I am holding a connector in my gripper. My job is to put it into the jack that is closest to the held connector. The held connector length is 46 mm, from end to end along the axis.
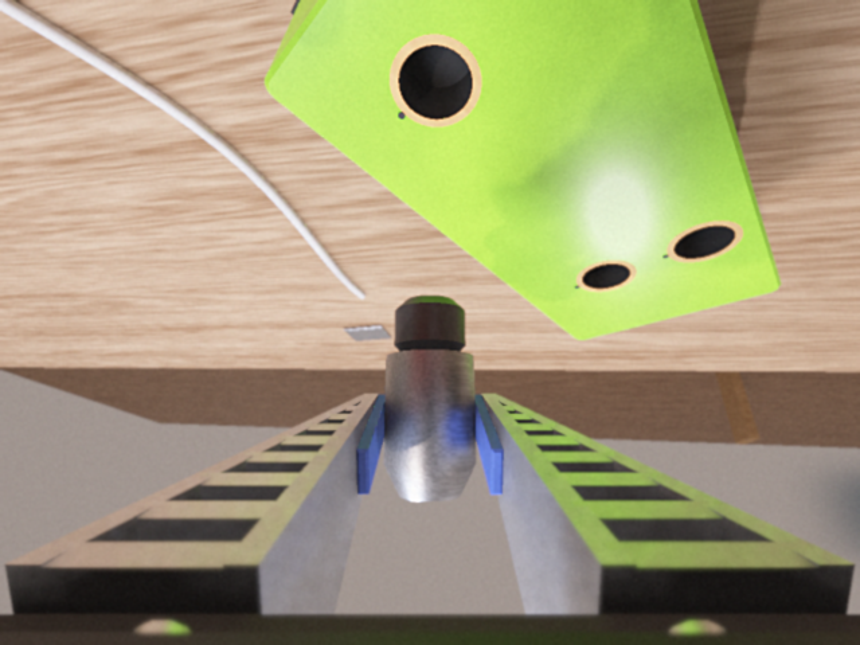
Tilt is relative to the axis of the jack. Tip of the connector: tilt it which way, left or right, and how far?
5° to the right
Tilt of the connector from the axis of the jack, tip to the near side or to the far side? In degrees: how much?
Near side, 14°
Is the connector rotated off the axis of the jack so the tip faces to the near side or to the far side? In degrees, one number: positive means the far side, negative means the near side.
-14
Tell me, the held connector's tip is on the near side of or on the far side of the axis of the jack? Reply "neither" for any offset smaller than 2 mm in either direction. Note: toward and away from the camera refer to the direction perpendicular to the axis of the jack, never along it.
Far side
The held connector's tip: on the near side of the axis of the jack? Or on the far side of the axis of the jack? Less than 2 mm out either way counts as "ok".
Far side
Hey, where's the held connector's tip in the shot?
[430, 301]
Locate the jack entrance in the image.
[435, 85]
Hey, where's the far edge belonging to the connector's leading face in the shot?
[428, 308]
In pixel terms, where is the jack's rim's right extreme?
[472, 89]
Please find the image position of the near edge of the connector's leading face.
[431, 294]
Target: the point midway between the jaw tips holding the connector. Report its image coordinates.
[429, 410]
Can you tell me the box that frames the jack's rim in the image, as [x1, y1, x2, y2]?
[398, 44, 473, 119]
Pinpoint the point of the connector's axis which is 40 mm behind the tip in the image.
[430, 469]
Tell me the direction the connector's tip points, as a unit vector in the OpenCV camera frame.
[0.00, -0.97, 0.23]
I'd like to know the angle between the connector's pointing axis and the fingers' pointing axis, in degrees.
69°
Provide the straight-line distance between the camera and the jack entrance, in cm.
11.0 cm
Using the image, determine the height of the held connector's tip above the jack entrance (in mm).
42.4 mm
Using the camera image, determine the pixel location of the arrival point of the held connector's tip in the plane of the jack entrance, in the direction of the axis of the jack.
[440, 182]
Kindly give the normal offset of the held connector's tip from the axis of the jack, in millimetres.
29.5 mm
